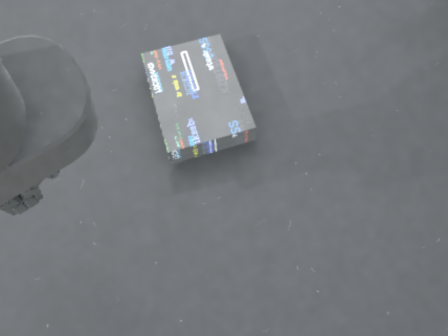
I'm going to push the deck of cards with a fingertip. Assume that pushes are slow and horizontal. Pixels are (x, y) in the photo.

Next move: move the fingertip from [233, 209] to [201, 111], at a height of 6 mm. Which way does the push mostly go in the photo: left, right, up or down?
up

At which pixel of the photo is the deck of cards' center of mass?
[196, 95]

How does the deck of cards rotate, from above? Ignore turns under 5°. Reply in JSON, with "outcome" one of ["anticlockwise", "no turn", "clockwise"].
{"outcome": "no turn"}
